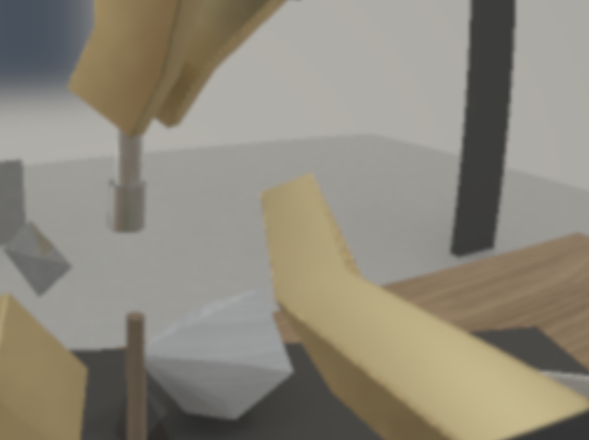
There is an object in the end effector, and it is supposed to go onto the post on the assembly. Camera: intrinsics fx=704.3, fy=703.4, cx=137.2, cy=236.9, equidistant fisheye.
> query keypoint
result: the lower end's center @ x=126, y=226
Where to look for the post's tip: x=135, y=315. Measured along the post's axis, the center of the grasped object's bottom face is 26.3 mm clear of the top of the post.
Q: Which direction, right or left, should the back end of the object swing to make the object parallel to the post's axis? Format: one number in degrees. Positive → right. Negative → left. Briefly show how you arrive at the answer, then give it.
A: Lower end at x=126, y=226
20 mm back along its center line: x=128, y=160
If it were straight, that would be at x=125, y=159
The difference has a component of 3.2 px right
At about 3.57 px/mm, that's 3.2 / 3.57 = 0.9 mm
Its back end leans asin(0.9 / 20) = 3° that way, so its lower end points left
Answer: -3
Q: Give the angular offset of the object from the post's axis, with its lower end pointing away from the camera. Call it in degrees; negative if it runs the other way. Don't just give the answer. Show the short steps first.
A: If it were straight, the object would be seen about 73° from end-on
It's seen about 69° from end-on
Its back end leans 73 - 69 = 4° towards the camera, so its lower end points away from the camera
Answer: 4
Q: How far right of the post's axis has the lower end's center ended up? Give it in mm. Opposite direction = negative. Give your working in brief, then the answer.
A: Lower end at x=126, y=226, post at x=135, y=315
Gap along the axis ≈ 26.3 mm
Pushed straight on, it lands at x=127, y=310
Its miss has a component of 8.0 px left
Scale that way ≈ 3.35 px/mm
Offset = 8.0 / 3.35 = 2.4 mm
Answer: -2.4
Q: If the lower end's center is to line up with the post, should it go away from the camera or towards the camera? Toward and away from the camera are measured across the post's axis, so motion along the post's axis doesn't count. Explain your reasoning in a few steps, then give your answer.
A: Lower end at x=126, y=226, post at x=135, y=315
Gap along the axis ≈ 26.3 mm
Pushed straight on, it lands at x=127, y=310
Its miss has a component of 5.4 px away from the camera
Scale that way ≈ 1.36 px/mm
Offset = 5.4 / 1.36 = 4.0 mm
Answer: Towards
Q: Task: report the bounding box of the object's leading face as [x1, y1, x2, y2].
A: [107, 220, 144, 233]
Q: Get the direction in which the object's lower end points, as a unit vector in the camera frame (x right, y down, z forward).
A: [-0.04, 0.93, 0.37]
